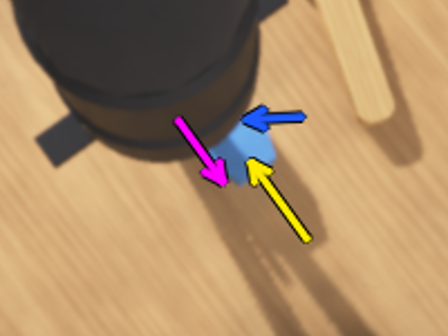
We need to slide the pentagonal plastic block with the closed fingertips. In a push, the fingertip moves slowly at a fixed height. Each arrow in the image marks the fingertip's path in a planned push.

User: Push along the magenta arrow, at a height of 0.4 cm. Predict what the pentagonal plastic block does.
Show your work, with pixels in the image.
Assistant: The push goes from [178, 120] to [222, 181].
In the image, it goes mostly down.
The center of mass is at [240, 148].
The push's line passes left of the center of mass.
Pushing down, left of the center of mass, turns it counterclockwise.
Answer: It slides, and turns counterclockwise by about 30° (seen from above).
